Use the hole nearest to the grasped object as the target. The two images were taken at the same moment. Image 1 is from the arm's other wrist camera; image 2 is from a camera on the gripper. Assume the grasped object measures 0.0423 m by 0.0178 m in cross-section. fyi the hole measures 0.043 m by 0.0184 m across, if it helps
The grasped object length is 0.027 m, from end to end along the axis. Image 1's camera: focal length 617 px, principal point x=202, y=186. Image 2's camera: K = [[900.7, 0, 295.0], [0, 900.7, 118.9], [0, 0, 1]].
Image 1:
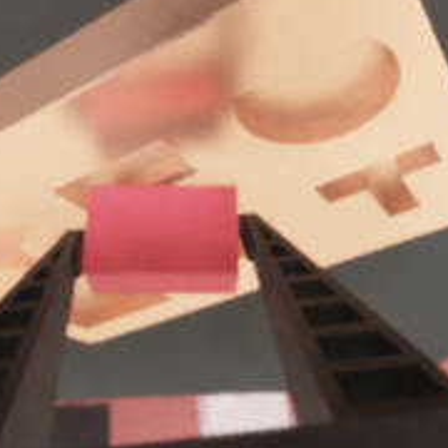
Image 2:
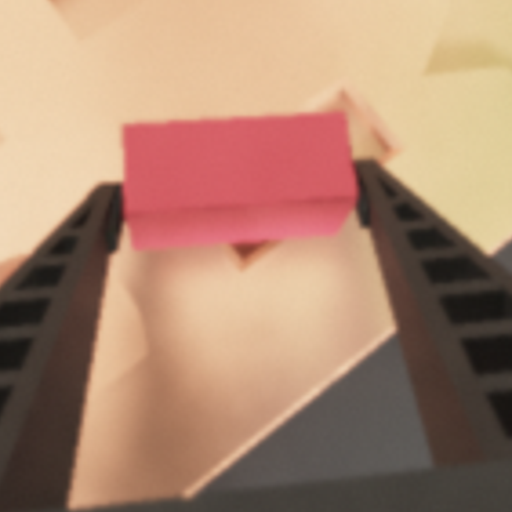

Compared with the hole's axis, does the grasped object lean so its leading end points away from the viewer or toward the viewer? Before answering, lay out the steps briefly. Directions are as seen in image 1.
Leading end at x=165, y=197
20 mm back along its center line: x=163, y=260
If it were straight, that would be at x=170, y=258
The difference has a component of 2.9 px away from the viewer
At about 1.55 px/mm, that's 2.9 / 1.55 = 1.9 mm
Its back end leans asin(1.9 / 20) = 5° that way, so its leading end points toward the viewer
=> Toward
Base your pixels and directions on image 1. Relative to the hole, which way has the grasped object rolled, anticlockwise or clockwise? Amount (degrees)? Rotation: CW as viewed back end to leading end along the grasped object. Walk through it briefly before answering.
Across its leading end, its midline runs from x=97, y=197 to x=233, y=198
Matched to the hole, that would run from x=112, y=212 to x=224, y=181
So it's rolled about 32° clockwise
=> Clockwise, 32 deg
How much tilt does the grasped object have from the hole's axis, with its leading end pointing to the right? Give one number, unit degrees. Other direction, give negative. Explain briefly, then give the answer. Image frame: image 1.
Leading end at x=165, y=197
20 mm back along its center line: x=163, y=260
If it were straight, that would be at x=170, y=258
The difference has a component of 7.3 px to the left
At about 3.53 px/mm, that's 7.3 / 3.53 = 2.1 mm
Its back end leans asin(2.1 / 20) = 6° that way, so its leading end points to the right
=> 6
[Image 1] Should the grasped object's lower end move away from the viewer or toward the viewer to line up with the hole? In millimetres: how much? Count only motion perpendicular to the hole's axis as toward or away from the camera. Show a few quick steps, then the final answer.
Image 1: leading end at x=165, y=197, hole at x=120, y=184
Image 2: leading end at x=232, y=202, hole at x=294, y=170
Let g be the gap along the axis, d the offset away from image 1's camera, and s the offset to the right in image 1
s ≈ 13.6 mm
In image 1 it looks 4.6 mm out along the axis: 0.84 g + 0.54 d - 0.02 s = 4.6
In image 2 it looks -7.7 mm out along the axis: 0.22 g + 0.97 d - 0.11 s = -7.7
Solving: g = 11.6 mm, d = -9.0 mm
=> Away, 9.0 mm
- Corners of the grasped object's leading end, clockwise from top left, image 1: x=92, y=185, x=235, y=185, x=232, y=209, x=101, y=209
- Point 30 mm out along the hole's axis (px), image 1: x=123, y=269
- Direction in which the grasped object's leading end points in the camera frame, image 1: [0.01, -0.89, 0.46]
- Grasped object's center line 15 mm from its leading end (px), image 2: x=236, y=180
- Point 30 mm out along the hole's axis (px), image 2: x=297, y=136
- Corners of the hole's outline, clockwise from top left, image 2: x=193, y=194, x=343, y=85, x=393, y=146, x=242, y=260
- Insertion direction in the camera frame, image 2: [-0.02, 0.28, 0.96]
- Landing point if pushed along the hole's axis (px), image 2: x=235, y=212
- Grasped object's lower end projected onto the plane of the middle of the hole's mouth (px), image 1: x=162, y=165
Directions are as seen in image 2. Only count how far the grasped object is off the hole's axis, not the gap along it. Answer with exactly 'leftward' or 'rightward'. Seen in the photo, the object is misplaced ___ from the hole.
leftward
